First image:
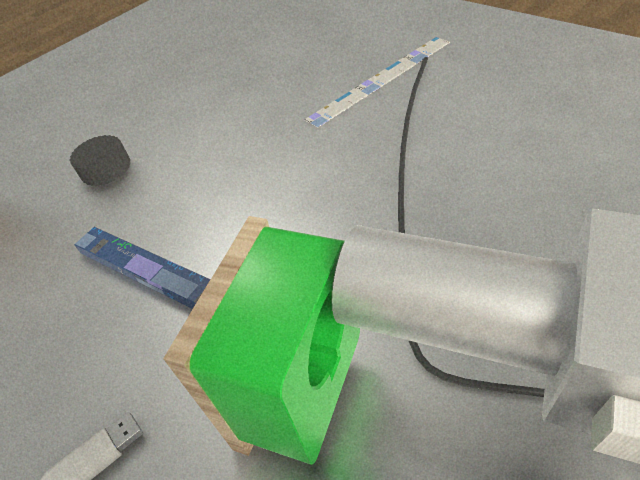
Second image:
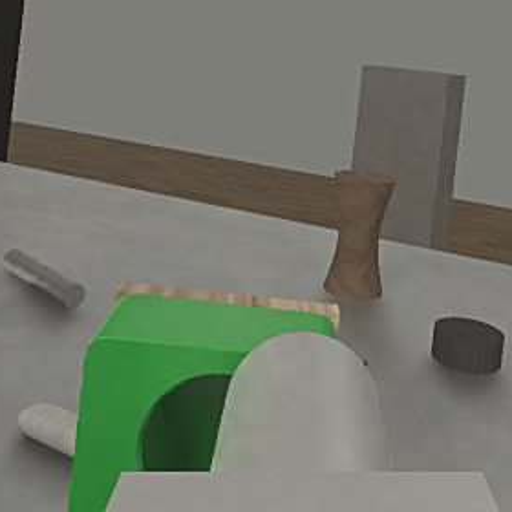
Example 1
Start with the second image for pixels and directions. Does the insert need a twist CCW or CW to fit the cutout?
It needs a 6° twist CW.
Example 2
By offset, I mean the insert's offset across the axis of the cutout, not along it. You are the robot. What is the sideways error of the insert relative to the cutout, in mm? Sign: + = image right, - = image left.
+19.8 mm
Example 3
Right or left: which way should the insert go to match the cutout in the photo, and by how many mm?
Left, 19.8 mm
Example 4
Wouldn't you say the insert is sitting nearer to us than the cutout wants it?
Yes
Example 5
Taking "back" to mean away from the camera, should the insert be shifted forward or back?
back
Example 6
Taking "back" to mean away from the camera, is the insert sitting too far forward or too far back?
too far forward
